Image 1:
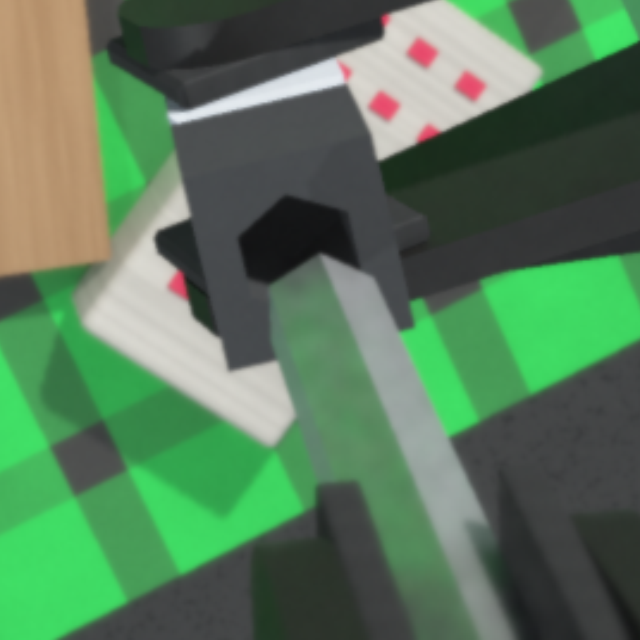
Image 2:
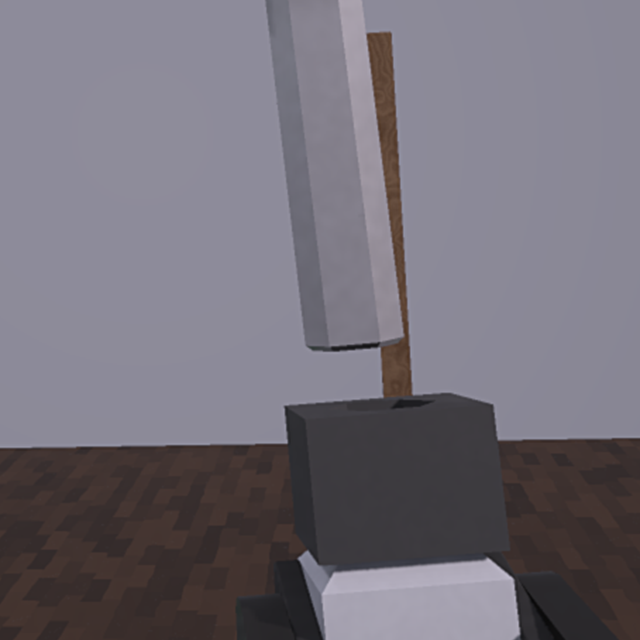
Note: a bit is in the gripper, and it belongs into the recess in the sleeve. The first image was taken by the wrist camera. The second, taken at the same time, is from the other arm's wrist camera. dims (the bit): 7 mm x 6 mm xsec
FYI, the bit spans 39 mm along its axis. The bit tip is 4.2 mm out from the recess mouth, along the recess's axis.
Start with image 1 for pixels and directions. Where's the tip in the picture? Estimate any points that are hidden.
(321, 307)

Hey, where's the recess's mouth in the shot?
(299, 254)

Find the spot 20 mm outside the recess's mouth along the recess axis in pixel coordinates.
(351, 415)

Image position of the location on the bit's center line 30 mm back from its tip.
(442, 614)

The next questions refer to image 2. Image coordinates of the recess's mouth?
(382, 405)

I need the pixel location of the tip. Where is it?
(355, 347)

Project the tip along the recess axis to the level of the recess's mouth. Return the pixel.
(361, 407)

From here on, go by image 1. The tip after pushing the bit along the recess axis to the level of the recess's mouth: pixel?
(311, 276)

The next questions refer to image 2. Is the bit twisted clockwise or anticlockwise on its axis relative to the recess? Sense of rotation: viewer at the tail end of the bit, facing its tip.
clockwise

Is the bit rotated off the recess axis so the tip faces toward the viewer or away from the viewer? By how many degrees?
away, 2 degrees

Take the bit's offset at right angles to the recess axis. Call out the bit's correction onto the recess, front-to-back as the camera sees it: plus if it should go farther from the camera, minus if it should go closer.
+0.6 mm

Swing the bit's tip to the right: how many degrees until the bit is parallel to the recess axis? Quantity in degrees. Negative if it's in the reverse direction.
-1

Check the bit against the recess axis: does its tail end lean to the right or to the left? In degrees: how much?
left, 1 degree

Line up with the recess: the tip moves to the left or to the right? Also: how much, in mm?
right, 1.5 mm

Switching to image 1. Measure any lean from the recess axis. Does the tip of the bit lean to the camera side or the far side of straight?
It leans to the camera side, by 2°.

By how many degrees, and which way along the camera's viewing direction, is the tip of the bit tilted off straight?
2° toward the camera
